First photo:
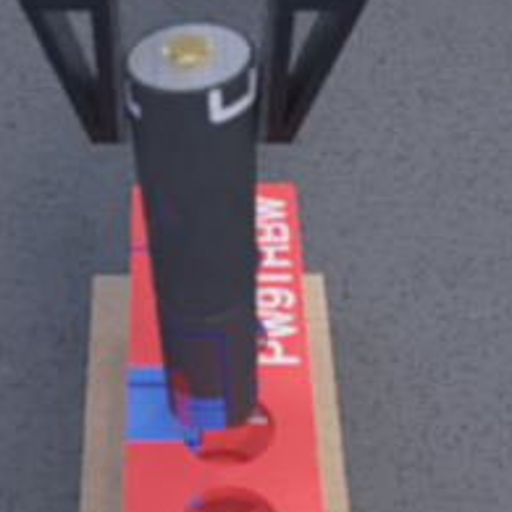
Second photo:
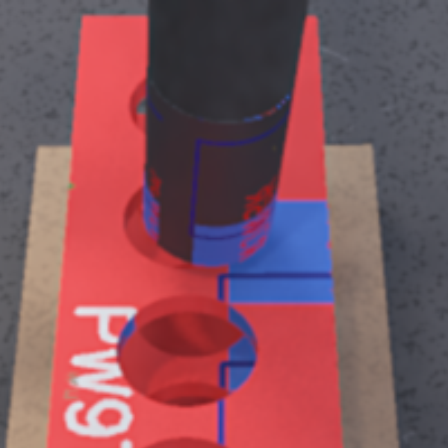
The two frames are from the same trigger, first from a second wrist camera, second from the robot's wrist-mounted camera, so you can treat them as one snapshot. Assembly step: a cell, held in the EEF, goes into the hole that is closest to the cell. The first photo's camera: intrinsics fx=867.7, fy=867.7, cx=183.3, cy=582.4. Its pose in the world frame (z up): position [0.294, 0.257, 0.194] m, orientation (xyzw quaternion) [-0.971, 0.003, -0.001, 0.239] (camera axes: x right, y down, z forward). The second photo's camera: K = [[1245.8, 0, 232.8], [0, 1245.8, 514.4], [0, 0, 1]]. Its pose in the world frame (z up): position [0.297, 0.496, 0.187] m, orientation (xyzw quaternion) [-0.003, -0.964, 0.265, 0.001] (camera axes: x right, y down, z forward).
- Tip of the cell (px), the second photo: (208,215)
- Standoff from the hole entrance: 4 mm
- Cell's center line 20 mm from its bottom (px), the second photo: (217,111)
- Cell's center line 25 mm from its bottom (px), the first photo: (205,295)
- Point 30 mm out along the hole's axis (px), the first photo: (234,316)
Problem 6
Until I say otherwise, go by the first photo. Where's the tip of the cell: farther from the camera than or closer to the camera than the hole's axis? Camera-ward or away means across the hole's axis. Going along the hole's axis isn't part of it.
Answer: Farther
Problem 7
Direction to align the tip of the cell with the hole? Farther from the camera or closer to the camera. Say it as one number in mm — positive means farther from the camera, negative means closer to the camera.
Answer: -3
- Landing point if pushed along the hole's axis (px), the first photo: (212,412)
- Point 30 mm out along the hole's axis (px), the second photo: (181,46)
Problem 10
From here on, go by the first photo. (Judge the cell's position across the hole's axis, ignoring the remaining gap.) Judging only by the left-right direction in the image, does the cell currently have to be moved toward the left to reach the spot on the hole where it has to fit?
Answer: No
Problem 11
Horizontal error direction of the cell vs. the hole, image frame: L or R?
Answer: L
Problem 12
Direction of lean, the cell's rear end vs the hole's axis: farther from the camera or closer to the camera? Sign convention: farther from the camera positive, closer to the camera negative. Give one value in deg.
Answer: 4
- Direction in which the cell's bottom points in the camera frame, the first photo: [0.08, 0.53, 0.84]
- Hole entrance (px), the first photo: (226,426)
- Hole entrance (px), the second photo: (189,218)
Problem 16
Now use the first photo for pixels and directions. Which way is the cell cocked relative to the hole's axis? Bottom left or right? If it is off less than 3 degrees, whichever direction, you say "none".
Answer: Right
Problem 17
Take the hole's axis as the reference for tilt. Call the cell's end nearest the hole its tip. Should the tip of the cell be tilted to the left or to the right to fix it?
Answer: The tip should be tilted to the left.
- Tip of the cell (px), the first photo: (213,397)
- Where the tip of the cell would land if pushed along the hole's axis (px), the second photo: (208,237)
